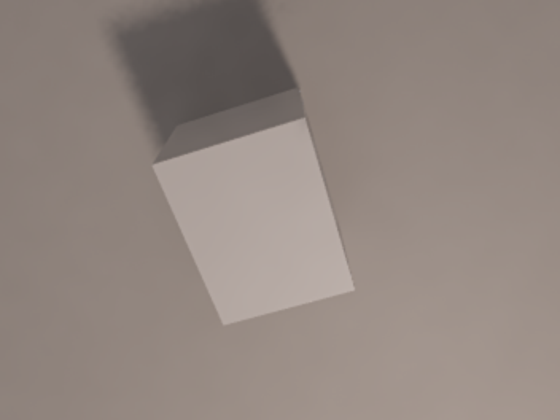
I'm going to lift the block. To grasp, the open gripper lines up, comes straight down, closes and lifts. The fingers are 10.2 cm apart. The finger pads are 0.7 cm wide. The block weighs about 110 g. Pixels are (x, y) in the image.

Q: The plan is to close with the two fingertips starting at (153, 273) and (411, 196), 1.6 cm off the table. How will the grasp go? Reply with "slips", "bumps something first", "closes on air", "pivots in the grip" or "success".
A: success
